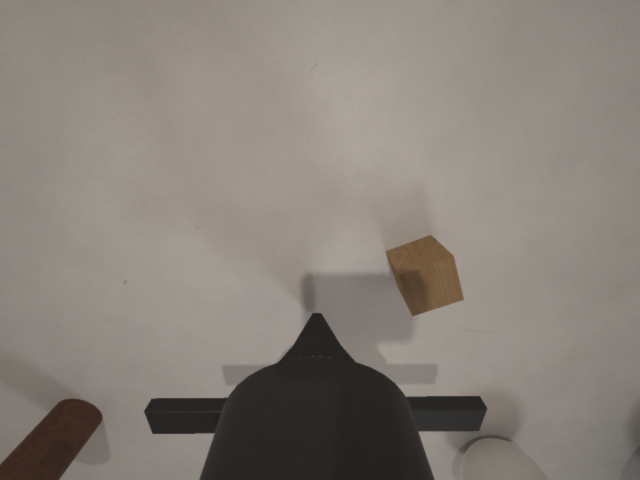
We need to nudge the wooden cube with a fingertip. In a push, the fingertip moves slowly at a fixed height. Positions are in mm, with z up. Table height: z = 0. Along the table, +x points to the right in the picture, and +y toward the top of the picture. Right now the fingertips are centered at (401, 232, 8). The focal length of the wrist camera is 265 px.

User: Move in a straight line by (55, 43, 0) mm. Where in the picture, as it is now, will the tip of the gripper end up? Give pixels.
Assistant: (422, 255)

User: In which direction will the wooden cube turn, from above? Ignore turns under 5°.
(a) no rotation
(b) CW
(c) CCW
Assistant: b
